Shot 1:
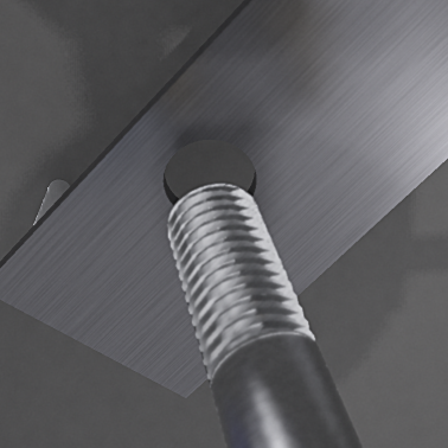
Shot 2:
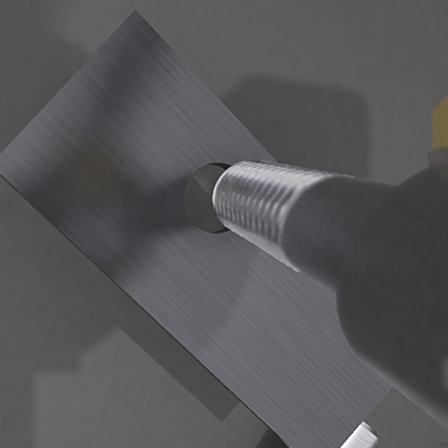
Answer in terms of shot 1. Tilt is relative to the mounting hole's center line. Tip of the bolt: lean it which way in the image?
Right
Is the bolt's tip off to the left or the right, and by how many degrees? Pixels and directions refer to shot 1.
The left, 11°
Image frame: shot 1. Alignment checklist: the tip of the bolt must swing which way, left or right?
right
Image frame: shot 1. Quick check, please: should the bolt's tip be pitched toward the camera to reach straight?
No
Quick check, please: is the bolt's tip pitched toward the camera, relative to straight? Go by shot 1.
Yes
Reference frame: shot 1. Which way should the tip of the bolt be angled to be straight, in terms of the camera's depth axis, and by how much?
Away from the camera, 10°
